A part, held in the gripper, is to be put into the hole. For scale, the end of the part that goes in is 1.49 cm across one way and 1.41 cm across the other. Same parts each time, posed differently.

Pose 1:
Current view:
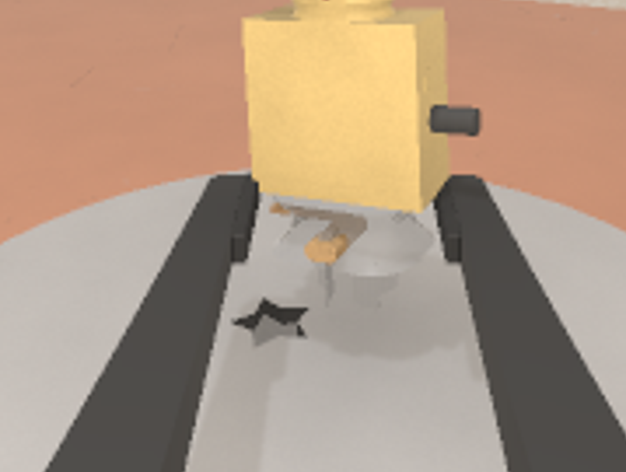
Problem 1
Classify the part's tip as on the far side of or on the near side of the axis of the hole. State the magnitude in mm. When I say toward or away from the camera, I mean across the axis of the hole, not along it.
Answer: 2 mm to the near side
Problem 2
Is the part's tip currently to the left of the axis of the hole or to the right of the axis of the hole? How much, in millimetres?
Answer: 16 mm right
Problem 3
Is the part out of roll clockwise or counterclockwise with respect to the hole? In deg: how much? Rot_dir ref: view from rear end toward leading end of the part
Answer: 24 deg clockwise
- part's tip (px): [356, 293]
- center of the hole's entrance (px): [272, 321]
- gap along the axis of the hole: 7 mm

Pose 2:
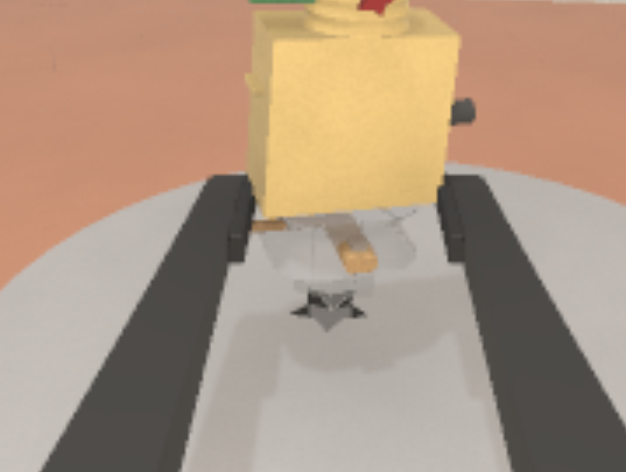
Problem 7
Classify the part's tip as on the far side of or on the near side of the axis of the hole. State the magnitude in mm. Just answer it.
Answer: 10 mm to the near side
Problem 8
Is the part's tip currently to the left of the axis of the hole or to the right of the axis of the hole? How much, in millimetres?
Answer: 1 mm right
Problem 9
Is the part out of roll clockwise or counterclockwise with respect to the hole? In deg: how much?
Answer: 2 deg counterclockwise
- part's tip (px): [333, 286]
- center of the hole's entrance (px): [329, 307]
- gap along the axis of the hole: 11 mm

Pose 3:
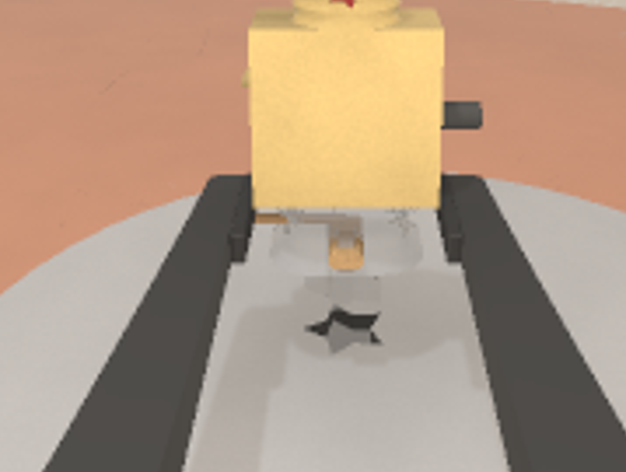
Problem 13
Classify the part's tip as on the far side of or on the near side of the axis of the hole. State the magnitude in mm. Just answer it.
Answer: 0 mm
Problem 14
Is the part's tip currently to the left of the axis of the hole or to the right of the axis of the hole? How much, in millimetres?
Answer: 0 mm
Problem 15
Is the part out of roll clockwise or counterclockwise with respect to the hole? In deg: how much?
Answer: 0 deg
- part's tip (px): [346, 289]
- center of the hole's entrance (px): [346, 328]
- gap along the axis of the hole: 8 mm

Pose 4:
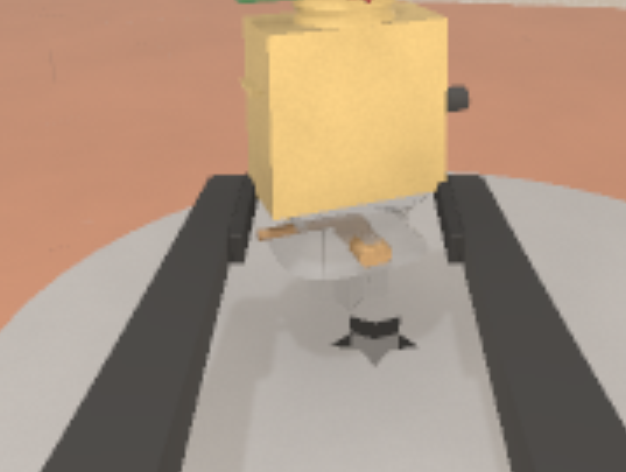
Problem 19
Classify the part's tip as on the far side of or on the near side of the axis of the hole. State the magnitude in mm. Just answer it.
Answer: 4 mm to the far side
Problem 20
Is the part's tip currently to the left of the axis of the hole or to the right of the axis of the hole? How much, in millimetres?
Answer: 5 mm left
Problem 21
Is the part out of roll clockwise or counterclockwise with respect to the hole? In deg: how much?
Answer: 5 deg counterclockwise
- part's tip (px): [347, 290]
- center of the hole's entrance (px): [374, 337]
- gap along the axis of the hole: 7 mm

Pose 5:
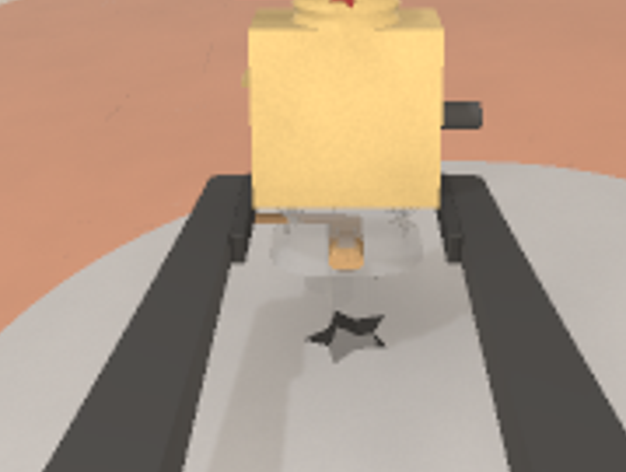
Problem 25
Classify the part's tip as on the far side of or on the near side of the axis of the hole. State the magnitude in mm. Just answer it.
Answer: 6 mm to the far side
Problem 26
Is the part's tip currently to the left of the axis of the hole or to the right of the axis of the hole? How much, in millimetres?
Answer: 1 mm right
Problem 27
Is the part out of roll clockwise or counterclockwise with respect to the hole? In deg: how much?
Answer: 0 deg
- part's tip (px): [346, 289]
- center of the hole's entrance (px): [348, 334]
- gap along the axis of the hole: 5 mm

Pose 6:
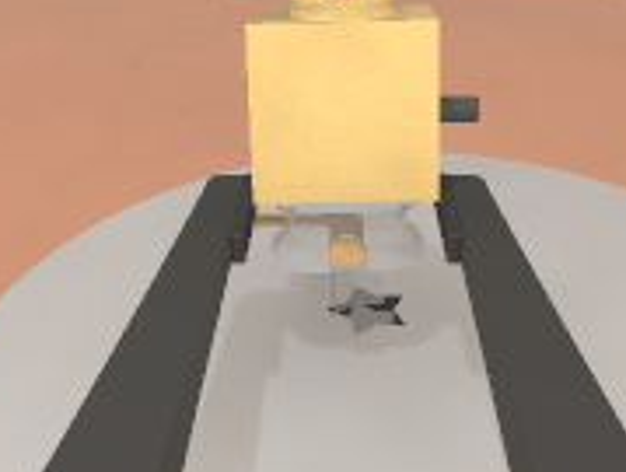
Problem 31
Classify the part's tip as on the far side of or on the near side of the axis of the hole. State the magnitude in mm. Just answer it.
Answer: 3 mm to the near side
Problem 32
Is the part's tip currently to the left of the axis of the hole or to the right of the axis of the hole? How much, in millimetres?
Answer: 4 mm left
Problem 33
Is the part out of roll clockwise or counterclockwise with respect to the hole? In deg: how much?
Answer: 1 deg counterclockwise
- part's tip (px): [349, 293]
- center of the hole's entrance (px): [369, 309]
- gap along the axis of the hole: 6 mm

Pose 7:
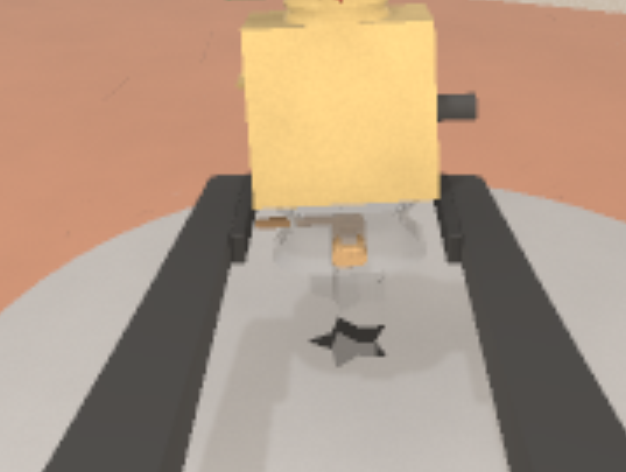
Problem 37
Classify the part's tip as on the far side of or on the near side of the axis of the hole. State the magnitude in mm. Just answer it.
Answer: 2 mm to the near side
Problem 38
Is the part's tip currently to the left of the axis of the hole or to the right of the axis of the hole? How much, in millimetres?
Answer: 0 mm
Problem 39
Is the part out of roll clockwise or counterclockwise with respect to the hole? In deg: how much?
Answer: 1 deg counterclockwise
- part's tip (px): [352, 291]
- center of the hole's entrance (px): [351, 341]
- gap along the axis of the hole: 12 mm

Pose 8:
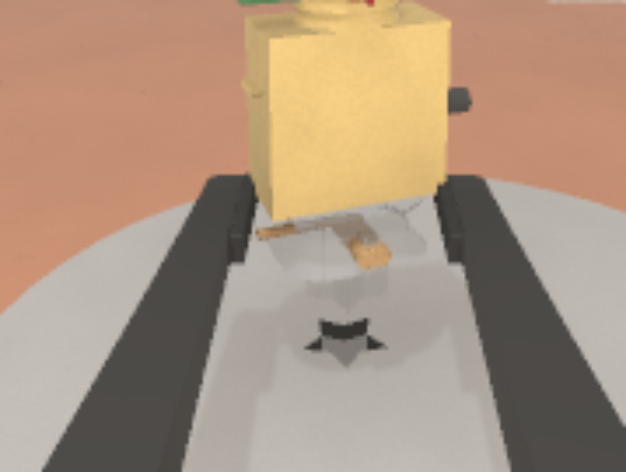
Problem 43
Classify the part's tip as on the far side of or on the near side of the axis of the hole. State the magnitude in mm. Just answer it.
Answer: 0 mm
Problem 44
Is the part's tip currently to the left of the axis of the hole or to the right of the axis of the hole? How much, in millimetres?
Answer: 0 mm
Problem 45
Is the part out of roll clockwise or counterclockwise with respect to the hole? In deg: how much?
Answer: 0 deg
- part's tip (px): [346, 289]
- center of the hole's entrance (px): [344, 339]
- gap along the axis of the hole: 11 mm
